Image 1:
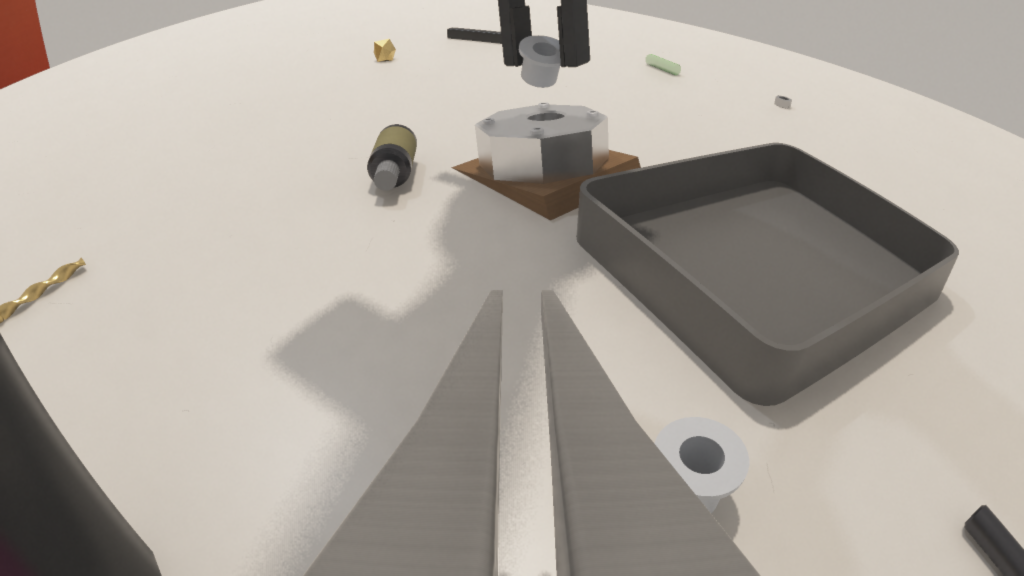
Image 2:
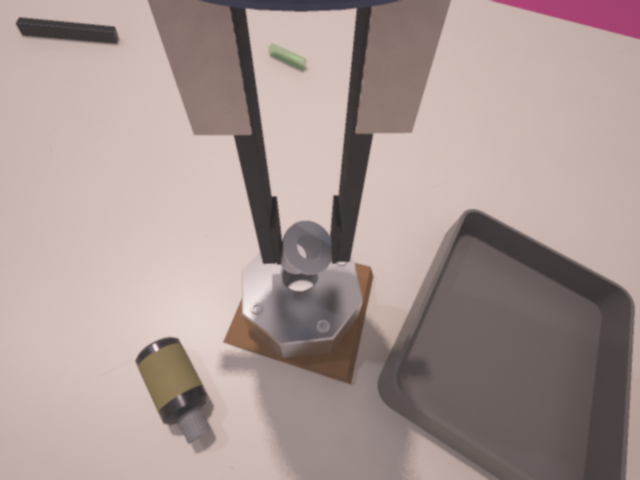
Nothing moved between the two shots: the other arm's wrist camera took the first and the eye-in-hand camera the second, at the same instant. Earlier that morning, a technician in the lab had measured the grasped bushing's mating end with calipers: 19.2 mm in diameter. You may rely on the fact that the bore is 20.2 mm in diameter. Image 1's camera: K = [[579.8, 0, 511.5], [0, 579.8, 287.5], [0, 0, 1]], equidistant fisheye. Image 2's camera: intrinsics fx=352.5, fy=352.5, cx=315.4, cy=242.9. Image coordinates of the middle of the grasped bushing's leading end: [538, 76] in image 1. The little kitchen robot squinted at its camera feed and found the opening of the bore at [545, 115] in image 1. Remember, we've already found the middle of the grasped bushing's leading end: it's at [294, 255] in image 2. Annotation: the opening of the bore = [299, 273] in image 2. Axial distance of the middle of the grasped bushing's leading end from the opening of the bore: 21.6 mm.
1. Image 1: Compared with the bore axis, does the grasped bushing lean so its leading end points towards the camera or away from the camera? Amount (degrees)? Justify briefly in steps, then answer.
If it were straight, the grasped bushing would be seen about 80° from end-on
It's seen about 54° from end-on
Its tail end leans 80 - 54 = 26° towards the camera, so its leading end points away from the camera
=> Away, 26°
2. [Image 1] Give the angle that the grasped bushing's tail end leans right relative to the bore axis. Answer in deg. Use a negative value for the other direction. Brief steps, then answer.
Leading end at [538, 76]
10 mm back along its center line: [542, 61]
If it were straight, that would be at [537, 58]
The difference has a component of 4.5 px right
At about 1.94 px/mm, that's 4.5 / 1.94 = 2.3 mm
Its tail end leans asin(2.3 / 10) = 13° that way, so its leading end points left
=> 13
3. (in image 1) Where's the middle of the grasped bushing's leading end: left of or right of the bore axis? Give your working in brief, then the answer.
Leading end at [538, 76], bore at [545, 115]
Gap along the axis ≈ 21.6 mm
Pushed straight in, it lands at [541, 115]
Its miss has a component of 4.0 px left
Scale that way ≈ 1.87 px/mm
Offset = 4.0 / 1.87 = 2.1 mm
=> Left
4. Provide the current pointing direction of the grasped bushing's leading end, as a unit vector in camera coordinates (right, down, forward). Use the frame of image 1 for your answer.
[-0.14, 0.53, 0.84]
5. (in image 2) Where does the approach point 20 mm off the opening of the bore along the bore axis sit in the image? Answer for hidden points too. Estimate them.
[298, 255]
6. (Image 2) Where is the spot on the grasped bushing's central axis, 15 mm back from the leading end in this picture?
[306, 248]
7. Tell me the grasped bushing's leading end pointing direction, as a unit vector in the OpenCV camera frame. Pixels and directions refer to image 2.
[-0.43, 0.26, 0.86]
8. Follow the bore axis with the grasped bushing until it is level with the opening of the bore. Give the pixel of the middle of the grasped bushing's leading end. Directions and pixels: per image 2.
[296, 275]
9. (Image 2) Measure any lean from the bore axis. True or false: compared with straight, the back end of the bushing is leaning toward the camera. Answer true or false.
true
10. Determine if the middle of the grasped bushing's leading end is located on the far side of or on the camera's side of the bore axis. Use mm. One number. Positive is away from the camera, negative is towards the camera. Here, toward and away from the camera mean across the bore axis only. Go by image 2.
-1.0
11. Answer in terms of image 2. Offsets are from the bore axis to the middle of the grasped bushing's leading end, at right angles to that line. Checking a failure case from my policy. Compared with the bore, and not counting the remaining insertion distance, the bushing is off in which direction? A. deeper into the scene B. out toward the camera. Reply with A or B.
B
